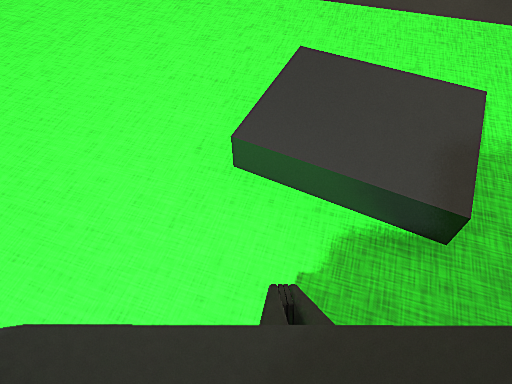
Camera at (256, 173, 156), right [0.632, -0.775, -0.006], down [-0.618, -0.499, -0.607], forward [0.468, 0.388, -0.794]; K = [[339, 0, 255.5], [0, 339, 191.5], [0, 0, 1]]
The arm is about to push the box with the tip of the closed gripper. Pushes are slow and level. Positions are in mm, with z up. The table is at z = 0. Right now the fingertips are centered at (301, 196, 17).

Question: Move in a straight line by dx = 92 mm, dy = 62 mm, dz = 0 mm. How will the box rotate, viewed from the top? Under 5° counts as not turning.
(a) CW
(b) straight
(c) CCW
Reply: a

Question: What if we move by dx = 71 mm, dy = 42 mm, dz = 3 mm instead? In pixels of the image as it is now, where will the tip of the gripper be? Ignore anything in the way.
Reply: (297, 151)
